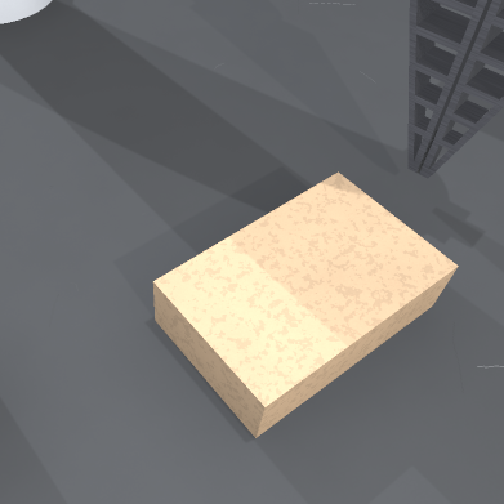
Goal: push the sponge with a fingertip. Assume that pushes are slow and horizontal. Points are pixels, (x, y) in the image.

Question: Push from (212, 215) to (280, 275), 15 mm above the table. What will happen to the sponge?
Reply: It slides along with almost no turn.
